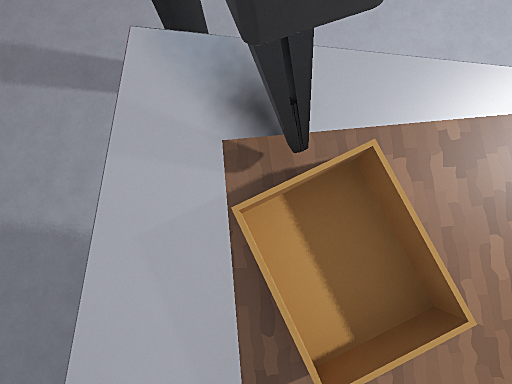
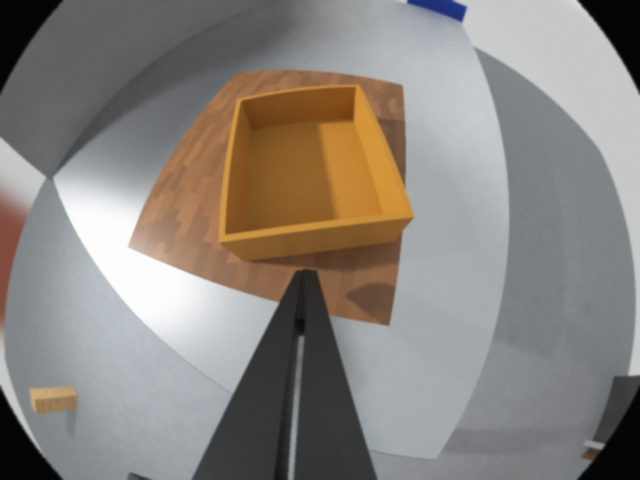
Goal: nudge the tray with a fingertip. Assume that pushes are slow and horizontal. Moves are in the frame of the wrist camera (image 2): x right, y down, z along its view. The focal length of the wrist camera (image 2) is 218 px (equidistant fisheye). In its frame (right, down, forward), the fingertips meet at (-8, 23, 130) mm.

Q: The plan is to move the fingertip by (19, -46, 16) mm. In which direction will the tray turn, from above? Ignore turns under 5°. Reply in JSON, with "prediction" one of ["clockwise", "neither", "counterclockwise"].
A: {"prediction": "counterclockwise"}
